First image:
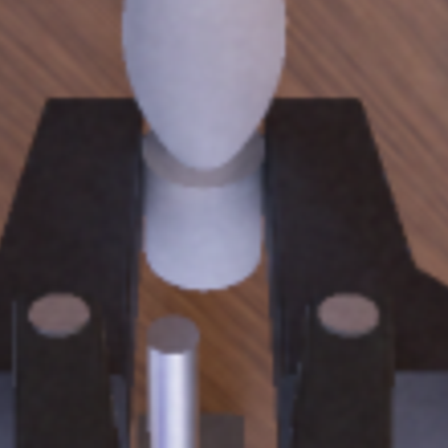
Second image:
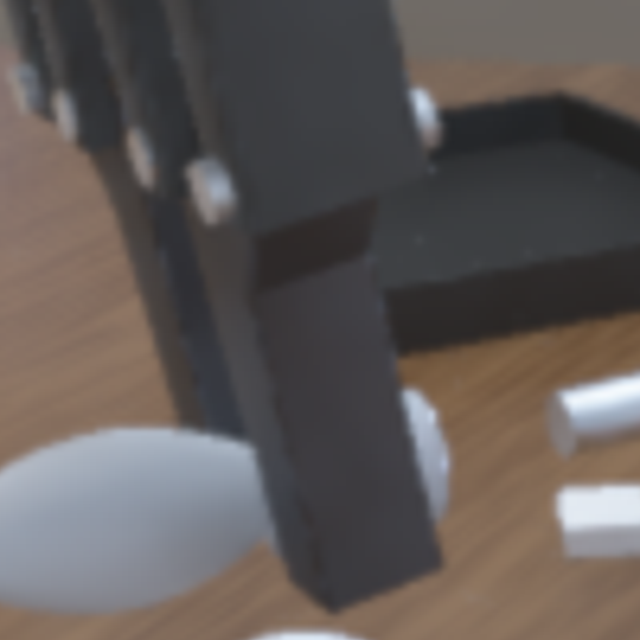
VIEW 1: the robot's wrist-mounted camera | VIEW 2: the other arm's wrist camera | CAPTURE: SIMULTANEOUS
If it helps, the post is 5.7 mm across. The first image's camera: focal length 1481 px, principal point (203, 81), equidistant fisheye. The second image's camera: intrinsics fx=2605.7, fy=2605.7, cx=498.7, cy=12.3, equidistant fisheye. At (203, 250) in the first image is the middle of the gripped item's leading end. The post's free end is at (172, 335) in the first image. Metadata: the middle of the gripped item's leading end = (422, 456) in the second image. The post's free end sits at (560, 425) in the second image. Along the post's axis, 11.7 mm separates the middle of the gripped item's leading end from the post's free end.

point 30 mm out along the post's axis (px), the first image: (168, 120)
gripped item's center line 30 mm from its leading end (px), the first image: (204, 11)
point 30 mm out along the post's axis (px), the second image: (231, 496)
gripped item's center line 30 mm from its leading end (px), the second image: (85, 526)
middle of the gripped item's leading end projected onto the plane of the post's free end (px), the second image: (545, 429)
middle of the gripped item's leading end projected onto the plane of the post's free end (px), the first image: (203, 326)
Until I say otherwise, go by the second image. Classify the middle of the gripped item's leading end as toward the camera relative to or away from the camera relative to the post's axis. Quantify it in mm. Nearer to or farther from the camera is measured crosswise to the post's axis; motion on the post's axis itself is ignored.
away, 3.5 mm
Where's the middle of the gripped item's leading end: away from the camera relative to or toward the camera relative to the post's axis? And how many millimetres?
away, 3.5 mm
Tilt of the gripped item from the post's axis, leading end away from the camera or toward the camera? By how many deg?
0.0 degrees
